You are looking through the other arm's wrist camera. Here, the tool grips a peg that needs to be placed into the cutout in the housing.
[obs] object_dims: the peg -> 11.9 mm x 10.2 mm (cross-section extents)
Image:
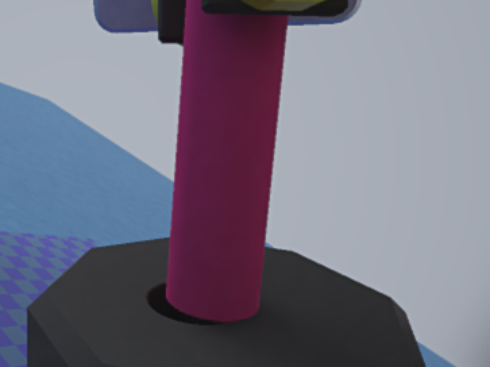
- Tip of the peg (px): (211, 302)
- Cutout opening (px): (194, 300)
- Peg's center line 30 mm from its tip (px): (234, 32)
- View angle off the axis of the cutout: 64°
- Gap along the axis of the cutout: 0.0004 m
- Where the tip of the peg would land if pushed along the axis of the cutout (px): (211, 305)
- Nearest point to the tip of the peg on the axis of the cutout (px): (194, 298)
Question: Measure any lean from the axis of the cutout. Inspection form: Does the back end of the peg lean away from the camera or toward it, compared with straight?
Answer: The back end leans 2° away from the camera.
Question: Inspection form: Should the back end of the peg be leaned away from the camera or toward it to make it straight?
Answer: The back end should be leaned 2° toward the camera.
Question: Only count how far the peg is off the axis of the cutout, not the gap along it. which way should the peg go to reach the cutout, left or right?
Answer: left
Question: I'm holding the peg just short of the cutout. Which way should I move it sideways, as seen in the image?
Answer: Left.
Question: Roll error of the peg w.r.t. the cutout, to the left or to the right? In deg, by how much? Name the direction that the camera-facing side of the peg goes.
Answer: 0°
